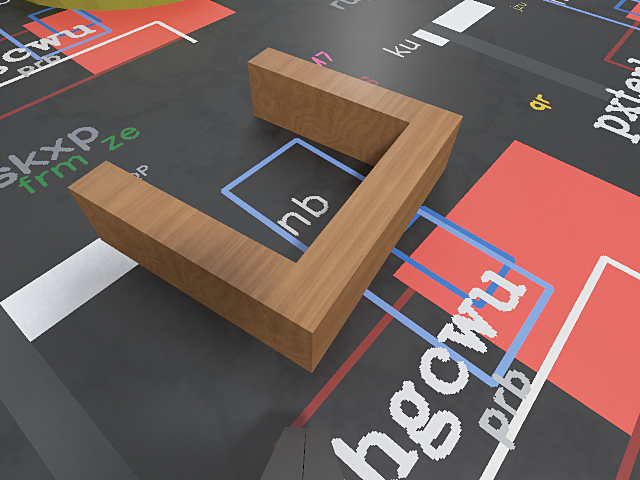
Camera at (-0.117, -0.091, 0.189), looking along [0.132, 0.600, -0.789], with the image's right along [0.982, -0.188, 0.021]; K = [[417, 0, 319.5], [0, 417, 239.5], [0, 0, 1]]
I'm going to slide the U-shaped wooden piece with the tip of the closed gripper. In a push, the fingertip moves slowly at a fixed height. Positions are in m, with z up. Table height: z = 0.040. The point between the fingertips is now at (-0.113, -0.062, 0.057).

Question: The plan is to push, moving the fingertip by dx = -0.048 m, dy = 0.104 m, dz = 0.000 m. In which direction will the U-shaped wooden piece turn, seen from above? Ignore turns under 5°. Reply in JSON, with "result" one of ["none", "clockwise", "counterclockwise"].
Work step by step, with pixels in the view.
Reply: The push goes from (305, 437) to (153, 201).
In the view, it goes mostly up.
The center of mass is at (310, 188).
The push's line passes left of the center of mass.
Pushing up, left of the center of mass, turns it clockwise.
Answer: {"result": "clockwise"}

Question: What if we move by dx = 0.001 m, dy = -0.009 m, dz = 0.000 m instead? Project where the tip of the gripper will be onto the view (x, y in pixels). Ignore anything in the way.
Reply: (313, 471)

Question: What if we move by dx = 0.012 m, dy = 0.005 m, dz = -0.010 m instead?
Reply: (339, 421)

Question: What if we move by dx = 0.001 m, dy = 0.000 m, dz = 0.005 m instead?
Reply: (310, 431)
